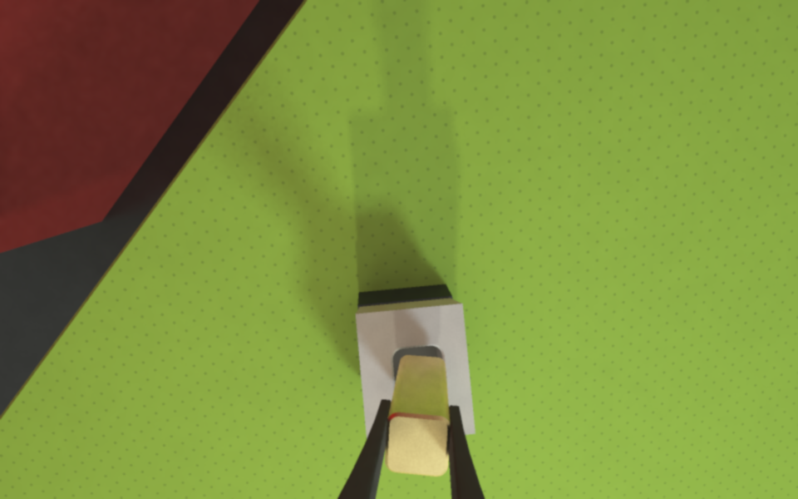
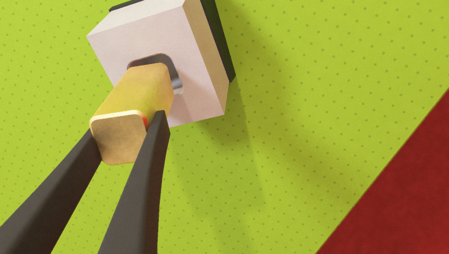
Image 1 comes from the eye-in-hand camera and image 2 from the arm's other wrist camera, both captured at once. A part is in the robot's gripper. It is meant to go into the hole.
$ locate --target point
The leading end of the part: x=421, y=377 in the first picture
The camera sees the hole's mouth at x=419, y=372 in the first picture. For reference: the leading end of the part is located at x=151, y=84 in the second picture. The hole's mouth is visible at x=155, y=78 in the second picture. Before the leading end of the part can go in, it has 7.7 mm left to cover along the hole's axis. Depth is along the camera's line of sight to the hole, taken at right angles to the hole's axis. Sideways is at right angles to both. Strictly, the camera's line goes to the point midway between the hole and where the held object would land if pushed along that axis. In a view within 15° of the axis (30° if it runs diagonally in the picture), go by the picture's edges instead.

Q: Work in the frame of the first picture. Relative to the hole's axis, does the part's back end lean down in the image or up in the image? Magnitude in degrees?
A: down, 8°

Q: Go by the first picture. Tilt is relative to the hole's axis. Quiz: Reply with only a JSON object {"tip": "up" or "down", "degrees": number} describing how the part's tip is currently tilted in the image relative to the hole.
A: {"tip": "up", "degrees": 8}

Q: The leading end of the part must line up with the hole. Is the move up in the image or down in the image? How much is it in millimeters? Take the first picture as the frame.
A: up, 1 mm

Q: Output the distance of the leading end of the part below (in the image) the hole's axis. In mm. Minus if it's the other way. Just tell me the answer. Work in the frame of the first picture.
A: 1

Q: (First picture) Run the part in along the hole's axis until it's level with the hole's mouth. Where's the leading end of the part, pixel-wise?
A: x=420, y=374

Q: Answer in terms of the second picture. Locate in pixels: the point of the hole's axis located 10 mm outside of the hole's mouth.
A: x=151, y=87

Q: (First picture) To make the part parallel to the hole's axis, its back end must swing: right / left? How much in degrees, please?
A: right, 6°

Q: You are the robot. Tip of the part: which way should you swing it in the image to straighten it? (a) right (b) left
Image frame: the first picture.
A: b

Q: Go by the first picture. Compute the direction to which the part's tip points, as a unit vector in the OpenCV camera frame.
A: [0.07, -0.09, 0.99]

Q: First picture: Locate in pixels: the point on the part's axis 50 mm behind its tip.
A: x=418, y=423

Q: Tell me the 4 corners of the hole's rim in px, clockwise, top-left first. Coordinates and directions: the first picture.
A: x=391, y=349, x=441, y=344, x=446, y=395, x=396, y=400

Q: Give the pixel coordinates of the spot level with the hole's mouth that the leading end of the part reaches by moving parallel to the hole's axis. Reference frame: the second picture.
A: x=154, y=77

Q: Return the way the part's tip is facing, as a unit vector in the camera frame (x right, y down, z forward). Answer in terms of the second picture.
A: [0.00, -0.44, 0.90]

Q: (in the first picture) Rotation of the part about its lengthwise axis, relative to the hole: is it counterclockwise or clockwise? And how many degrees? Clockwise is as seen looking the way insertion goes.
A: clockwise, 9°

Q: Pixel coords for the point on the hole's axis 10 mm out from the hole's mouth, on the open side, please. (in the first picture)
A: x=420, y=377

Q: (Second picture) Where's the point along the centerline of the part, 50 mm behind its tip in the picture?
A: x=131, y=122
